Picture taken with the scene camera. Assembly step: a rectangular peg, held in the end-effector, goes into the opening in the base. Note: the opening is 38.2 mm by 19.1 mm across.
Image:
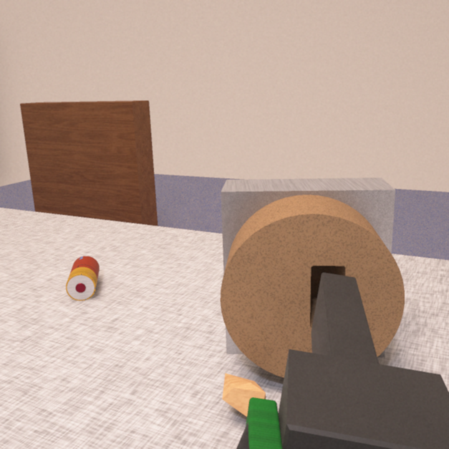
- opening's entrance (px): [327, 297]
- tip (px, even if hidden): [332, 305]
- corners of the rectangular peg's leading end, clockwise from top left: [323, 273], [354, 278], [342, 336], [312, 331]
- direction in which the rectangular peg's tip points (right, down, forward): [0.14, -0.30, 0.94]
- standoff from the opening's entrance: 11.2 mm
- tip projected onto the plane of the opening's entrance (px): [330, 296]
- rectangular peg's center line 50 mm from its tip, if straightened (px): [345, 353]
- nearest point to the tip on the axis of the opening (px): [329, 305]
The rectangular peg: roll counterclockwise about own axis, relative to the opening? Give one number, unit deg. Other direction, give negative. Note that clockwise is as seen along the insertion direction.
-8
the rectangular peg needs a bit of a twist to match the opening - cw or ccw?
ccw
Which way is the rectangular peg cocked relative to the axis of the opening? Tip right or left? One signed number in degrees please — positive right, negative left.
+3
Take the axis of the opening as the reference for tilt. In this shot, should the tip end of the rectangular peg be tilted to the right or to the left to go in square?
It should be tilted to the left.
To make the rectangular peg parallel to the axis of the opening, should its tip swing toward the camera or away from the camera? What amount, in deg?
away, 1°
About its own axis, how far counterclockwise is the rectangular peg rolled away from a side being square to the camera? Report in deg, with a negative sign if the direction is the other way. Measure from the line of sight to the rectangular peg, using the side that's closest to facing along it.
-17
